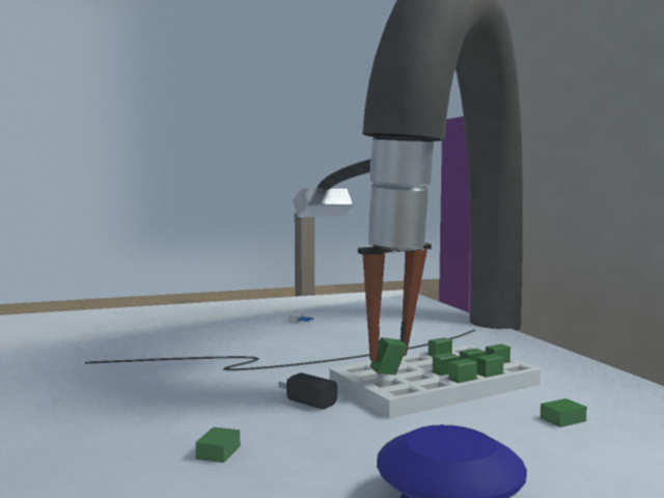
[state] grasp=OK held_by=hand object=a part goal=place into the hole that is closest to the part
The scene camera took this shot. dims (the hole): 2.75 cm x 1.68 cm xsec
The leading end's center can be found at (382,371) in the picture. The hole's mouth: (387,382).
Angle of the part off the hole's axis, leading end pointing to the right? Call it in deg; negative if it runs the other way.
-19.6

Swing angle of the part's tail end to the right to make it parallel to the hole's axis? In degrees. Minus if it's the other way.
-19.6

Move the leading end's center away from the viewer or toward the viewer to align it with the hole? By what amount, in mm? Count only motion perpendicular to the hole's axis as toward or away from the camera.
Unclear from this view: probably between 9.0 mm toward and 5.0 mm away. I'd look again from closer, or from another side.

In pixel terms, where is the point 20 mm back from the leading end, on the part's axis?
(389,354)

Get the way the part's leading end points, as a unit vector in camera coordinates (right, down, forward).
[-0.33, 0.93, 0.19]

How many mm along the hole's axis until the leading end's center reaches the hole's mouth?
12.4 mm

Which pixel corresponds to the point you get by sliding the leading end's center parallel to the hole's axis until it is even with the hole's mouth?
(382,382)
